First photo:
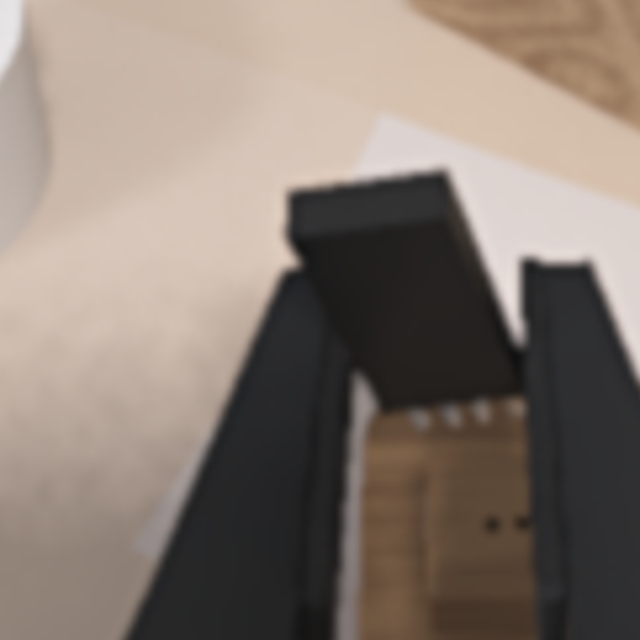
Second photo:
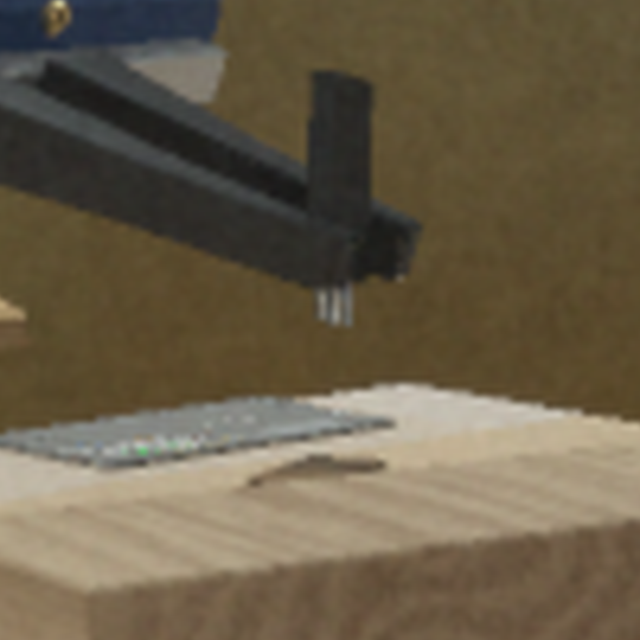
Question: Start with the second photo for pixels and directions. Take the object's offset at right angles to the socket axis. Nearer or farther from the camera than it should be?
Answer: farther
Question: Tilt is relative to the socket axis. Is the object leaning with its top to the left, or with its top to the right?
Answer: Top to the right
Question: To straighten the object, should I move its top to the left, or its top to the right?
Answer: Top to the left
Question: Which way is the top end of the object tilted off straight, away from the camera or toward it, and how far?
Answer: Away from the camera, 13 degrees
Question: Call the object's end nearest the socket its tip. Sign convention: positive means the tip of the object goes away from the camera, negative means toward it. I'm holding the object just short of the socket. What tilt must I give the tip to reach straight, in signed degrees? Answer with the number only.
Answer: 13
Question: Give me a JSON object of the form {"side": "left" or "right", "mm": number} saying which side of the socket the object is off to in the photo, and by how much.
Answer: {"side": "right", "mm": 2.7}
